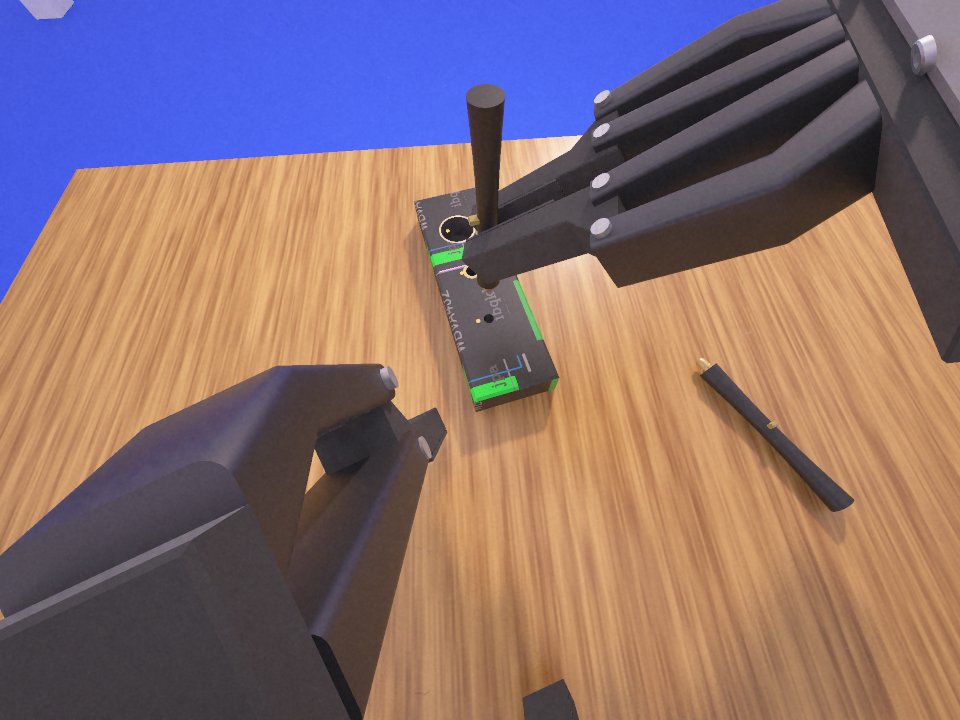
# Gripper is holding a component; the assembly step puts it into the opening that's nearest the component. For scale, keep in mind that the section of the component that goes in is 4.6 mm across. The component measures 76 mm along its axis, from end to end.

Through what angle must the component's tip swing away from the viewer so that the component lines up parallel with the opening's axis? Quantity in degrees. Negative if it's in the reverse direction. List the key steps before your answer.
If it were straight, the component would be seen about 36° from end-on
It's seen about 36° from end-on
Its rear end leans 36 - 36 = 0°
So: 0
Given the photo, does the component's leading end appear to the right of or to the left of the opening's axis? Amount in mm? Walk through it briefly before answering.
Tip at (488, 288), opening at (489, 318)
Gap along the axis ≈ 24.2 mm
Pushed straight in, it lands at (489, 318)
Its miss has a component of 0.0 px to the right
Scale that way ≈ 2.12 px/mm
Offset = 0.0 / 2.12 = 0.0 mm
So: 0.0 mm
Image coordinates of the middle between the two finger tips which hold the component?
(480, 244)
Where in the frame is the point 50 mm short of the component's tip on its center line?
(487, 187)
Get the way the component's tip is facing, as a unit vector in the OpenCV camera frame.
[0.02, 0.43, 0.90]
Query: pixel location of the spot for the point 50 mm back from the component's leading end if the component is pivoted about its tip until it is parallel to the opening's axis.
(487, 187)
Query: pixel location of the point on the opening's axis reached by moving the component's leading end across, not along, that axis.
(488, 288)
